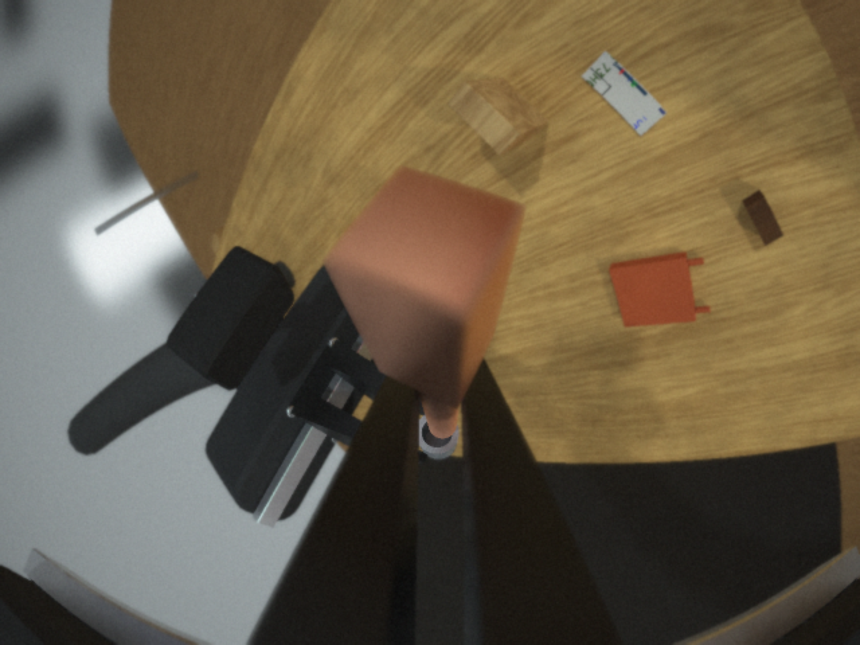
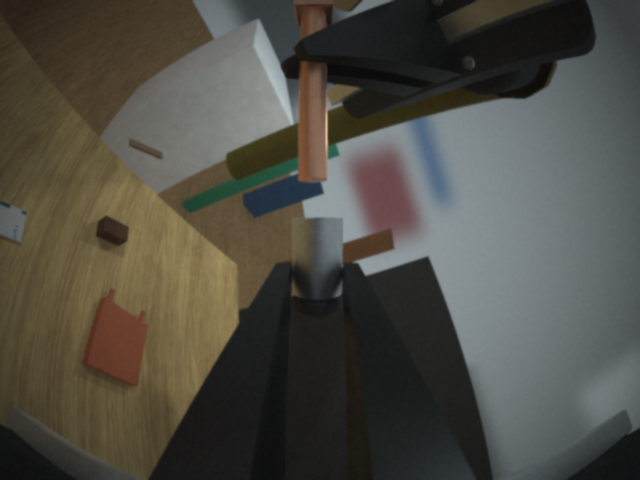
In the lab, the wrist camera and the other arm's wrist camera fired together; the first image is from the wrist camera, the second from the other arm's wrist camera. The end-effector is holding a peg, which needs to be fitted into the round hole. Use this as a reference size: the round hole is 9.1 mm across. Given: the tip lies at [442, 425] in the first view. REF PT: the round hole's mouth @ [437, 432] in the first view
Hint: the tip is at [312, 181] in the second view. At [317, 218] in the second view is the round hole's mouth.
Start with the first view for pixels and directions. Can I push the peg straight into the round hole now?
Not yet. Shift the peg 2 mm to the left. Then slide it straight in.
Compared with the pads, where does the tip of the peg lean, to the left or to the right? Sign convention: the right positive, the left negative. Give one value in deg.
0
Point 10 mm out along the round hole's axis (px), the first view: [436, 426]
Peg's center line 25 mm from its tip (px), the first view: [441, 403]
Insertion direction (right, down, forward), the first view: [0.04, 0.44, 0.90]
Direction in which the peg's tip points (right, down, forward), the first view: [0.05, 0.44, 0.90]
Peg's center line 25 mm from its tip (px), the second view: [313, 91]
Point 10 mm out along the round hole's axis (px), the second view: [317, 178]
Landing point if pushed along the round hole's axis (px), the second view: [312, 218]
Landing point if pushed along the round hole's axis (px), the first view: [442, 430]
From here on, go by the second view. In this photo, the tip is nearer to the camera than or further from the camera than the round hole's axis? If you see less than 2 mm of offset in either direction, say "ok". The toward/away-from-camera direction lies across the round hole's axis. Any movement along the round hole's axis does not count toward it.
ok
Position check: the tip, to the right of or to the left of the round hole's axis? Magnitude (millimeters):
1 mm left
